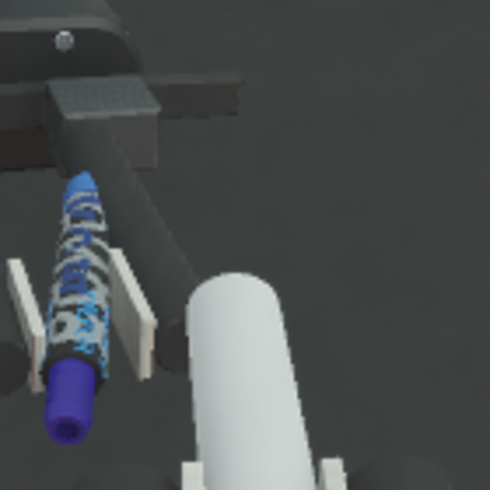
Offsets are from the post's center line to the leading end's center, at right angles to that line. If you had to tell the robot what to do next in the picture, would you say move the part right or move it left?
I'd say move it left.
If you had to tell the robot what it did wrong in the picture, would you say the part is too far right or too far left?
I'd say it's too far right.
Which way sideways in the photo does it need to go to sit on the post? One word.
left
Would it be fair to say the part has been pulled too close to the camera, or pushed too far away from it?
pulled
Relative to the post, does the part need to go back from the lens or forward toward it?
Back from the lens, 24 mm.
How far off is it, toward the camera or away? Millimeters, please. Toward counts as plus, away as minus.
+24 mm
